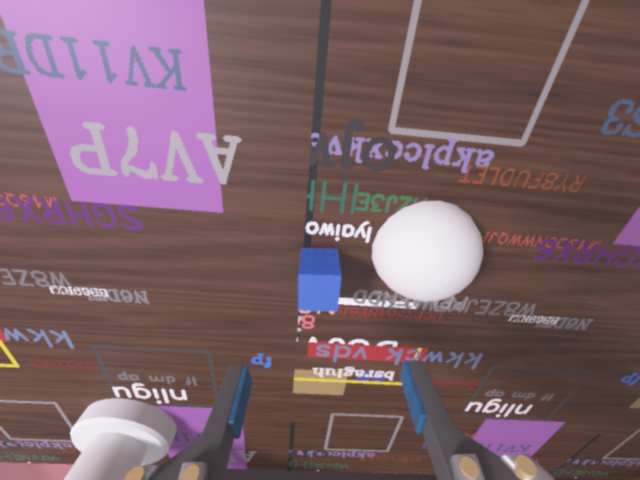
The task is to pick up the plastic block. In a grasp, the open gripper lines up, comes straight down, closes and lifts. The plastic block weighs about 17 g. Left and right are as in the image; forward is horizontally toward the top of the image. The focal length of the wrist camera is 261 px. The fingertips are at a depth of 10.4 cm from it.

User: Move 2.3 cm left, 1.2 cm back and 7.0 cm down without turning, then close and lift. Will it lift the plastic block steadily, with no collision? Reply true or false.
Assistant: false
